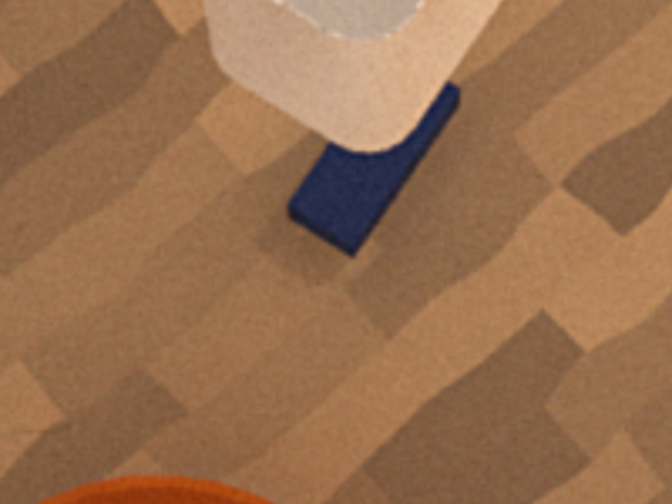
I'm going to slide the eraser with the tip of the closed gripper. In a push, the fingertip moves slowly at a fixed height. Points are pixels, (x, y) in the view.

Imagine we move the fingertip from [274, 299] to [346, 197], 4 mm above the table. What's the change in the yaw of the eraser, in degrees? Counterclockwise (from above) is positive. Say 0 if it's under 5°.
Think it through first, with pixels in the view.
In the view, it goes mostly up.
The center of mass is at [374, 153].
The push's line passes through the center of mass.
Pushing up, through the center of mass, slides it with almost no turn.
Answer: 0
